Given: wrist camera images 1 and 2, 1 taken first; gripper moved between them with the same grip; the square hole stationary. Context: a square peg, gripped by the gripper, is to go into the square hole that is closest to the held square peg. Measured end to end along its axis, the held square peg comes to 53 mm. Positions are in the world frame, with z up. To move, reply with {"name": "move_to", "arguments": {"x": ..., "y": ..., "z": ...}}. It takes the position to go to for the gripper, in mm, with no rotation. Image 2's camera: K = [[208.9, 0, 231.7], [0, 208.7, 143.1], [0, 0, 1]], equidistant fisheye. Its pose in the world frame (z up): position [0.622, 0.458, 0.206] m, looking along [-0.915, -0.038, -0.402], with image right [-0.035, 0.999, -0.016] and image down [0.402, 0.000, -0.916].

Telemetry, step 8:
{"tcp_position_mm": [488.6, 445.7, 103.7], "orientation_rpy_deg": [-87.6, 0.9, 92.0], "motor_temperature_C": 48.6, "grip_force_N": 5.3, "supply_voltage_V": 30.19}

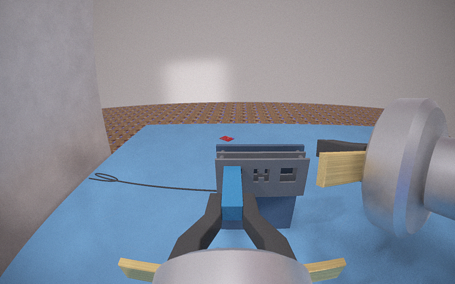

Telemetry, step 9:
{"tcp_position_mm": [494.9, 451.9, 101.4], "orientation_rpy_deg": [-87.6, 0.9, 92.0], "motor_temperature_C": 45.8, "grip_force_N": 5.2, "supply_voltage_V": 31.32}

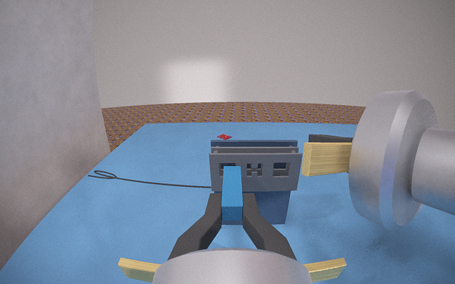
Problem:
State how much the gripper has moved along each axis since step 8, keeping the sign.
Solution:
[6.3, 6.2, -2.3]

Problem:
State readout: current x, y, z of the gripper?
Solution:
[494.9, 451.9, 101.4]
